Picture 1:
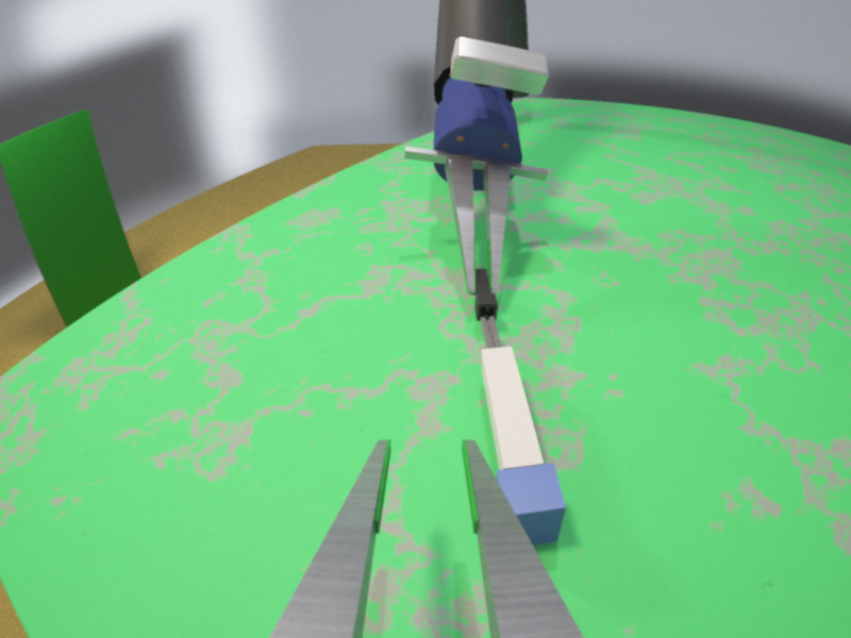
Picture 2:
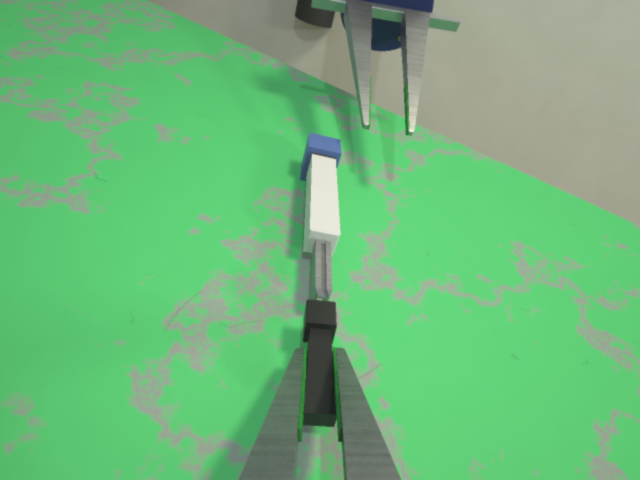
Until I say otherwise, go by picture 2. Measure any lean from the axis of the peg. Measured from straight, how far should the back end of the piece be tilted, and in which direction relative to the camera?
2.1°, away from the camera
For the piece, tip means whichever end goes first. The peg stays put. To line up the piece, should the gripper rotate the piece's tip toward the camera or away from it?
Rotate the tip 2.1° toward the camera.
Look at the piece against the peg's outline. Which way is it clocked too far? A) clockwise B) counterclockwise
B
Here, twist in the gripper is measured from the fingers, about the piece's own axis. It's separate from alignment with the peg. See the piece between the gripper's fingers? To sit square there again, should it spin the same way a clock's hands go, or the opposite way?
It should spin the opposite way to a clock's hands, by 7.6°.
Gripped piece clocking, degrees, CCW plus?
-7.6°
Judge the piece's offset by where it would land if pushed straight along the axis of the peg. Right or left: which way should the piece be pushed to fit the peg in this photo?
It should be pushed to the right.
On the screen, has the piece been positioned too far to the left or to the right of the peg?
It has been positioned too far to the left.
